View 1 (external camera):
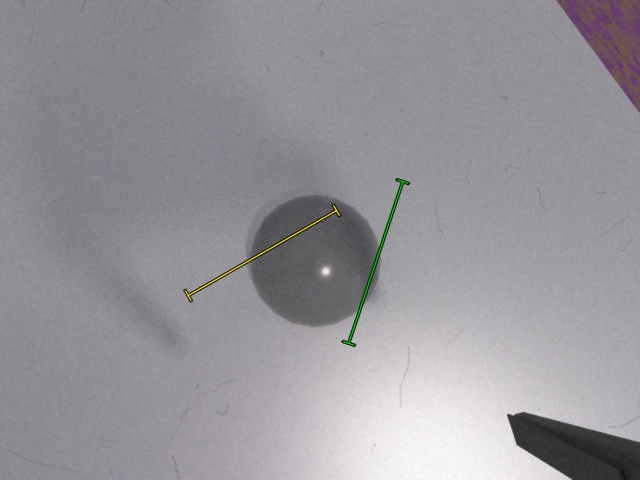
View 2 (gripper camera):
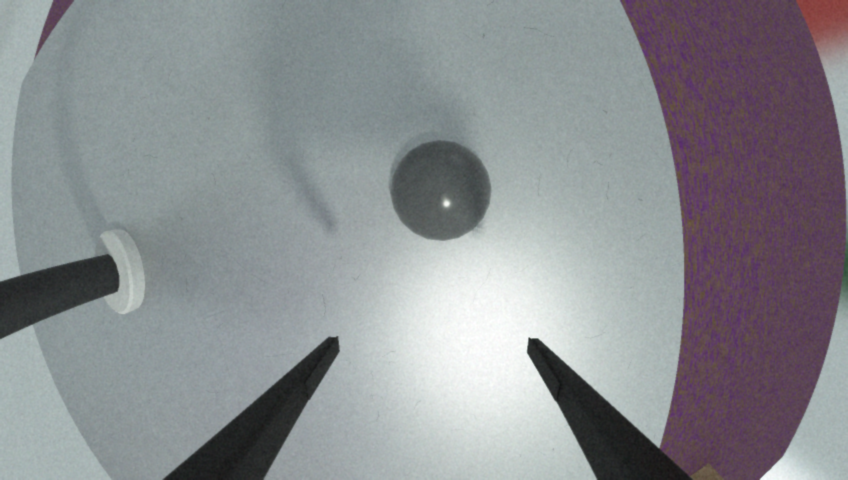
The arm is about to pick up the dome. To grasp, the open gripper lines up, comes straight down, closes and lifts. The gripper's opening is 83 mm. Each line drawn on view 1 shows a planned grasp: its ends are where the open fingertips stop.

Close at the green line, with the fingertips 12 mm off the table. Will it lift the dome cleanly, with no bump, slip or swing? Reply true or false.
false
